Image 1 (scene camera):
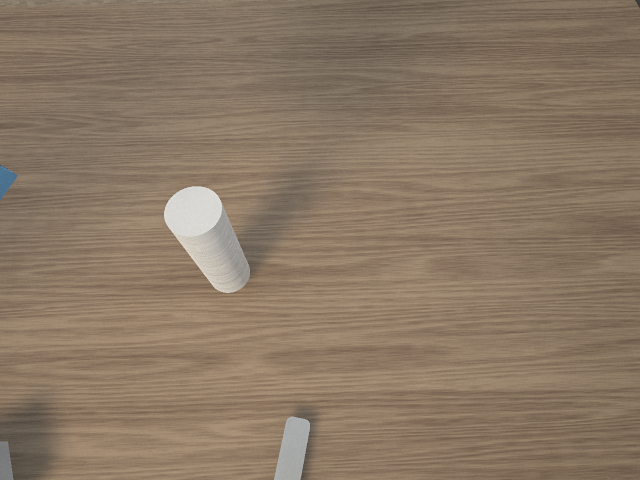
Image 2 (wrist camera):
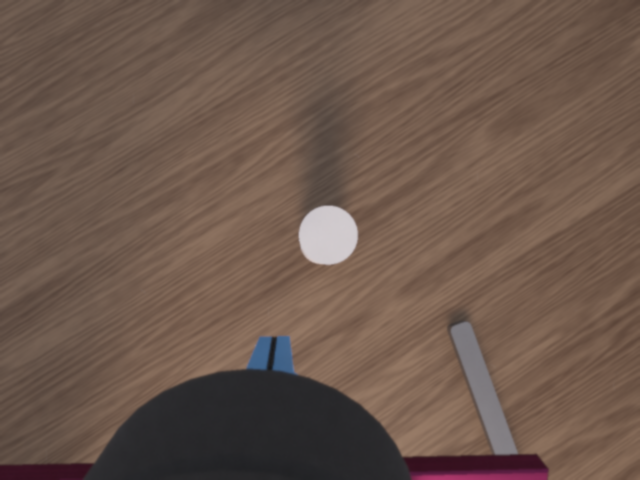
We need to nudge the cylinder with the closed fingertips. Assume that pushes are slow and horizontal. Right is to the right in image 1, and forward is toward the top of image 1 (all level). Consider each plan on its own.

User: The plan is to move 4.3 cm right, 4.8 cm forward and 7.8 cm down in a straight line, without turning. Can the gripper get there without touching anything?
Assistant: No.

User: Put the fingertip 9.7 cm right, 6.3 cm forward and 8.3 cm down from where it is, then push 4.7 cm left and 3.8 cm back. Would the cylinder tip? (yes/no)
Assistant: yes

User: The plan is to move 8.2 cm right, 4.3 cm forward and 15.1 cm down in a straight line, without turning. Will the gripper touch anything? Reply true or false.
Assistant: true
